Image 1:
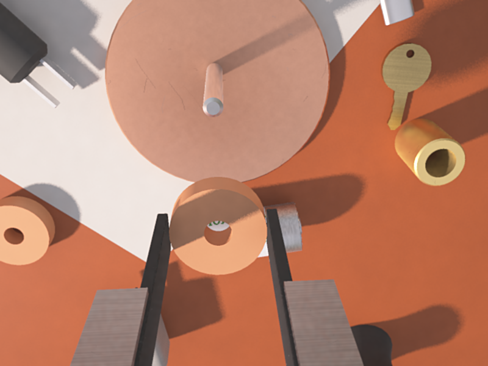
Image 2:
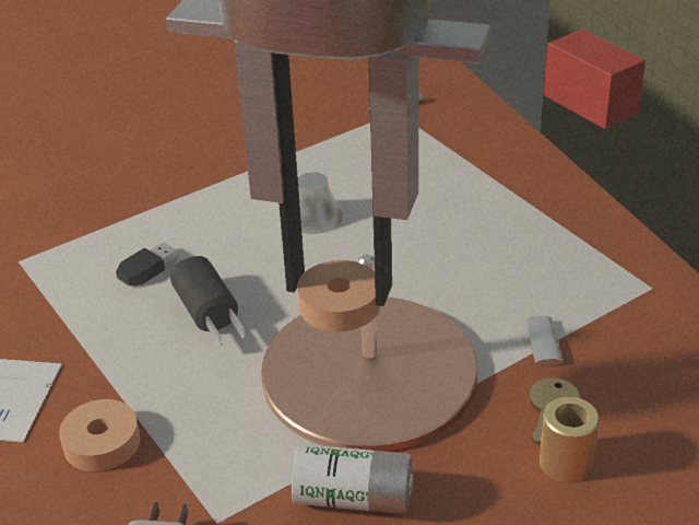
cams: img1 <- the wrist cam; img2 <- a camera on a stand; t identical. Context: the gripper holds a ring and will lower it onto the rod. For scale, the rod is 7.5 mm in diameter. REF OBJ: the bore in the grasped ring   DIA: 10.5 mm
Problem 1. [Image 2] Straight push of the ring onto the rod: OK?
No. Move the ring 13 mm right and 41 mm away from the camera. Then push it straight on.
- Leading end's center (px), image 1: (218, 219)
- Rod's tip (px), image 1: (213, 108)
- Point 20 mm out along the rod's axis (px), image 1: (212, 125)
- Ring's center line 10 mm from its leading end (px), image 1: (218, 231)
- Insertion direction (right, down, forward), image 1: [-0.04, -0.41, 0.91]
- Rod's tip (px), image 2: (365, 257)
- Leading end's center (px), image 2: (339, 305)
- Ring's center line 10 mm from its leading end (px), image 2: (339, 287)
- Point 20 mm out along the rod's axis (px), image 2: (364, 222)
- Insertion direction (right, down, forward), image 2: [0.04, 0.79, 0.62]
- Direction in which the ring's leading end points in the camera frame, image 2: [0.04, 0.80, 0.60]
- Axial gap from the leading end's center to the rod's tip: 6 mm
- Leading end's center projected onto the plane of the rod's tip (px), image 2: (340, 315)
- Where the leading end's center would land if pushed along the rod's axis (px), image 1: (218, 212)

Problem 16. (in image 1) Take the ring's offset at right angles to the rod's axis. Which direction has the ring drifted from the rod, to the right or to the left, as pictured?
It has drifted to the right.

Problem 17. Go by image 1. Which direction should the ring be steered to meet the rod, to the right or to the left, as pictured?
It should be steered to the left.
